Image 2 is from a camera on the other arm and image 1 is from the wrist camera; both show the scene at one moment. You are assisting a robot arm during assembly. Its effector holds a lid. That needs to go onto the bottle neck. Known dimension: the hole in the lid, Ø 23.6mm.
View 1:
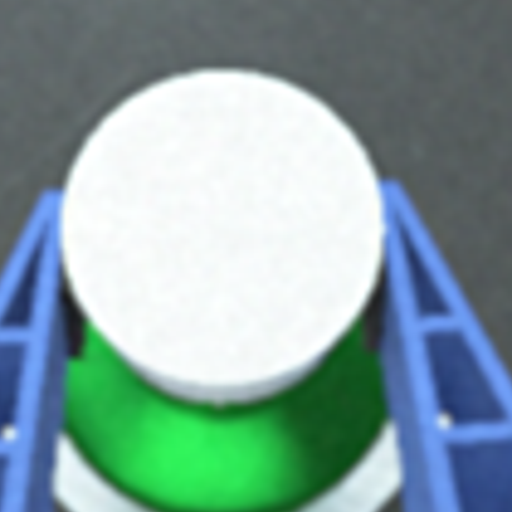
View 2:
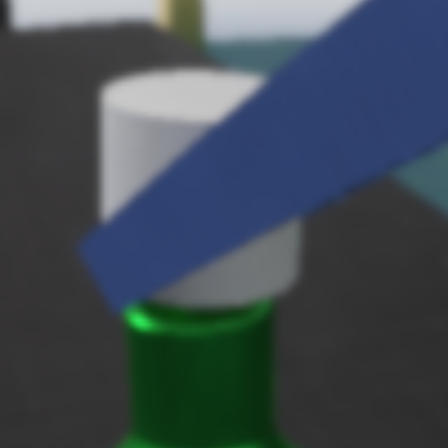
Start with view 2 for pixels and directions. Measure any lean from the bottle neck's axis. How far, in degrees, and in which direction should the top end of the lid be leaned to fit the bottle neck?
3° to the left
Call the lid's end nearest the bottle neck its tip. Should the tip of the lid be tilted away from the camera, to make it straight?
No
